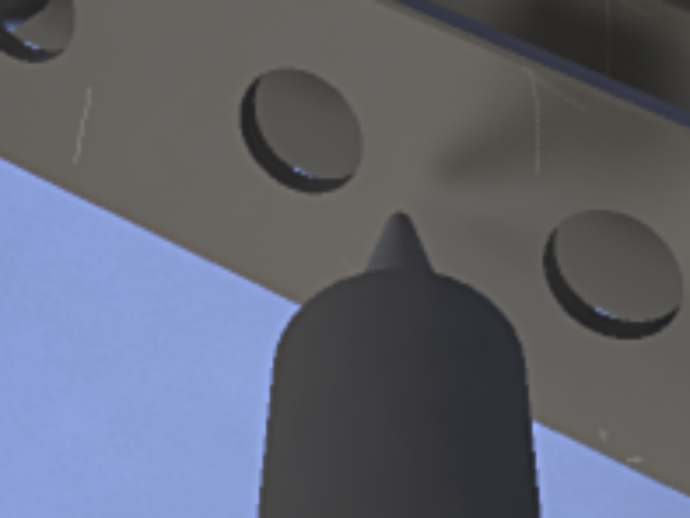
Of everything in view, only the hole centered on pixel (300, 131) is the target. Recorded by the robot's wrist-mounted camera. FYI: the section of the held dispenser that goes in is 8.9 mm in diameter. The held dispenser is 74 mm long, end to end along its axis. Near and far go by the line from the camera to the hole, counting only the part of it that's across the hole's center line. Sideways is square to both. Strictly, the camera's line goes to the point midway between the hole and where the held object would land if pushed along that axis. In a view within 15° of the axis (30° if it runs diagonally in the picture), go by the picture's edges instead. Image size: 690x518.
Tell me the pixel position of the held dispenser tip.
x=399, y=223
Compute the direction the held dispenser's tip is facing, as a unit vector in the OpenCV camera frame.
[0.00, -0.38, 0.93]
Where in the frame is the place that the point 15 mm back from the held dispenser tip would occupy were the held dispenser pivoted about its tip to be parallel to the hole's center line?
x=303, y=336
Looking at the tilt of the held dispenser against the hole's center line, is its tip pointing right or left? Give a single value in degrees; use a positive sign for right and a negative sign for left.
-20
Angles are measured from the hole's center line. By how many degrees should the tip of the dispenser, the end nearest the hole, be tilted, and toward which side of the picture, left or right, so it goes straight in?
20° to the right
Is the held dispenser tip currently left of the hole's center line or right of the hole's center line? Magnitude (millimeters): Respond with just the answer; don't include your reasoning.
9.7 mm right
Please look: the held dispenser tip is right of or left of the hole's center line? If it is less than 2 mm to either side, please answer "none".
Right
